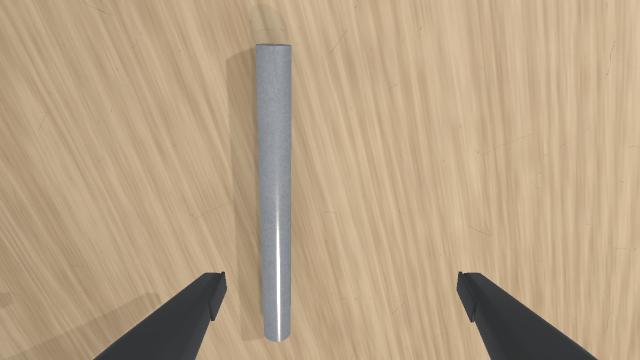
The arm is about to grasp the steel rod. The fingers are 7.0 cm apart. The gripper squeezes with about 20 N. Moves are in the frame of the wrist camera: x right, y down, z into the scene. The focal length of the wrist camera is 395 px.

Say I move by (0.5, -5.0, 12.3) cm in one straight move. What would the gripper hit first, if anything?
The steel rod
